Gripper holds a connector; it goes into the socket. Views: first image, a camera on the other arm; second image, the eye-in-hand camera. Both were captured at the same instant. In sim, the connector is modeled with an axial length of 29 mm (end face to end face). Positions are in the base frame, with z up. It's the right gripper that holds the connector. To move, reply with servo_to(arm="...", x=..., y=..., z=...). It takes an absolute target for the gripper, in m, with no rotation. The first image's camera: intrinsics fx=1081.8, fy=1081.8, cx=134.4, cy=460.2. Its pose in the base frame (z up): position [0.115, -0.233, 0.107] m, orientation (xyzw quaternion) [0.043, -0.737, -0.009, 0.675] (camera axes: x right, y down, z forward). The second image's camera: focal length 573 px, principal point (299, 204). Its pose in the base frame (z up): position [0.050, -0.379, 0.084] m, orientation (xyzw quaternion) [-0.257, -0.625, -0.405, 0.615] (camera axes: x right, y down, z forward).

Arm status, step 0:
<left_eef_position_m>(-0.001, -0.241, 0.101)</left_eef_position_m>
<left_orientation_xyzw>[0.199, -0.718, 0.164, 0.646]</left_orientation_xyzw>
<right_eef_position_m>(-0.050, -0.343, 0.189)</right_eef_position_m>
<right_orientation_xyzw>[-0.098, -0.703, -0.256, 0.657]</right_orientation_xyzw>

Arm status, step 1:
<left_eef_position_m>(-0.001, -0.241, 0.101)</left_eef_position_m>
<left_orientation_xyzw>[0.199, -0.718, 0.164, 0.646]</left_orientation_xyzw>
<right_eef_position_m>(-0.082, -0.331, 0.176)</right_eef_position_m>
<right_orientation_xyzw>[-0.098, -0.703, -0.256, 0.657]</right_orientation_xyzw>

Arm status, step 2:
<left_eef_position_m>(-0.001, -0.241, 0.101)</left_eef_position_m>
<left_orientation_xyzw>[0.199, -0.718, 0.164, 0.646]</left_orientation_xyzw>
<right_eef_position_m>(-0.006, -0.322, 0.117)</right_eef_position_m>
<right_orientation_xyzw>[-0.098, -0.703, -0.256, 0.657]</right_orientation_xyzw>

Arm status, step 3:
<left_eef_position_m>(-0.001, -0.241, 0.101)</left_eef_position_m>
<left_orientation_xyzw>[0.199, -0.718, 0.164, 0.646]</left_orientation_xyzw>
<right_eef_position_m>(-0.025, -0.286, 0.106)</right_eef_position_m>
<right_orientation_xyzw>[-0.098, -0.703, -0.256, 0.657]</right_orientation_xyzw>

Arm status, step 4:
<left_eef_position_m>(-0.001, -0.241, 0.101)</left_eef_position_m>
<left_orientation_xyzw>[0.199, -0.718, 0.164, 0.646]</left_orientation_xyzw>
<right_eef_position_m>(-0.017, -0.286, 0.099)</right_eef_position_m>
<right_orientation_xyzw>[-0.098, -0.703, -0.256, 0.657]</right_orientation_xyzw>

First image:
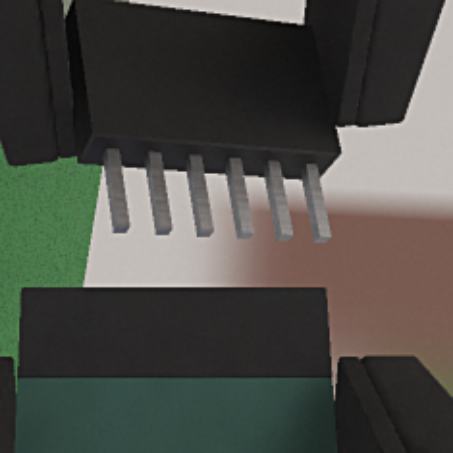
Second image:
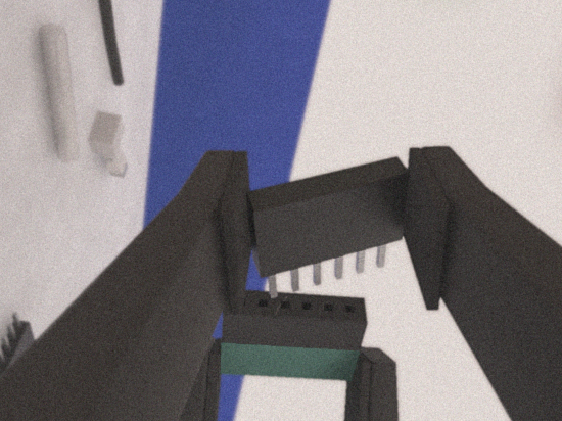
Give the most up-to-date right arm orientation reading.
[-0.098, -0.703, -0.256, 0.657]
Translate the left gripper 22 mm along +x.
servo_to(arm="left", x=0.021, y=-0.241, z=0.101)
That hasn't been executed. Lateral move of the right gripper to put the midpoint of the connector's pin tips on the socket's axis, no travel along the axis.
servo_to(arm="right", x=-0.016, y=-0.286, z=0.093)
